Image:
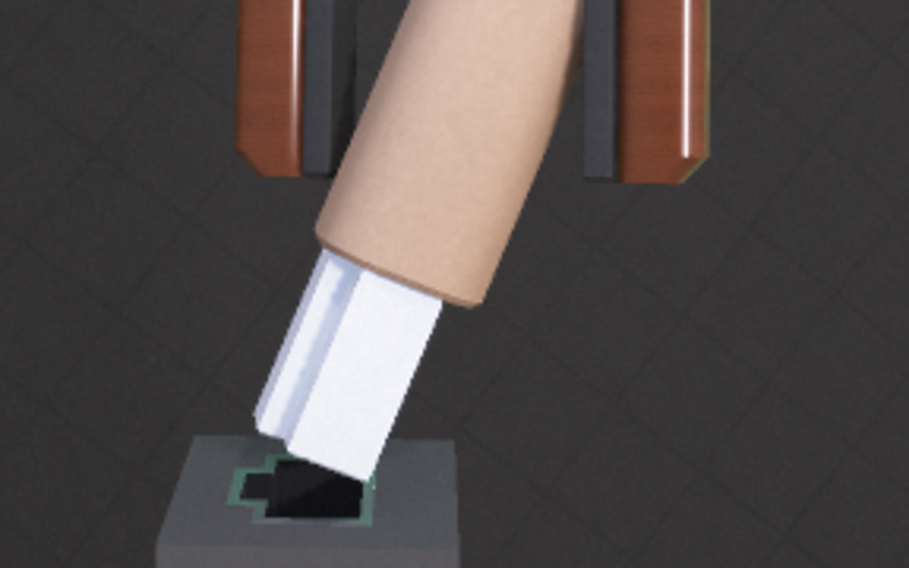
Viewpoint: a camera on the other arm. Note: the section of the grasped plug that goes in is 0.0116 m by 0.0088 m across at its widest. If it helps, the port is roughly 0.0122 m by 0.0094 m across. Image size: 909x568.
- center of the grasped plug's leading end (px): (319, 448)
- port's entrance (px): (316, 488)
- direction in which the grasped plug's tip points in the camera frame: [-0.39, 0.92, -0.02]
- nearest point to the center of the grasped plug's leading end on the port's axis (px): (317, 447)
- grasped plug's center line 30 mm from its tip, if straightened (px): (325, 69)
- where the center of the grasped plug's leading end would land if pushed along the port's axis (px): (319, 489)
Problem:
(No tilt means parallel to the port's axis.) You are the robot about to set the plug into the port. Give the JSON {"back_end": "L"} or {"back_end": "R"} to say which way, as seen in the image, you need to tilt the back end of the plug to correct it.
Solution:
{"back_end": "L"}
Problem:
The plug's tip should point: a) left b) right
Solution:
b
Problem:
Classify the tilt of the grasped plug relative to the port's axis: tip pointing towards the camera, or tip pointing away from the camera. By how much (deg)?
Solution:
towards, 8 deg
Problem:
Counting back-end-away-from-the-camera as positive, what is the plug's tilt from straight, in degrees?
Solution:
8 degrees
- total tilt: 23 deg
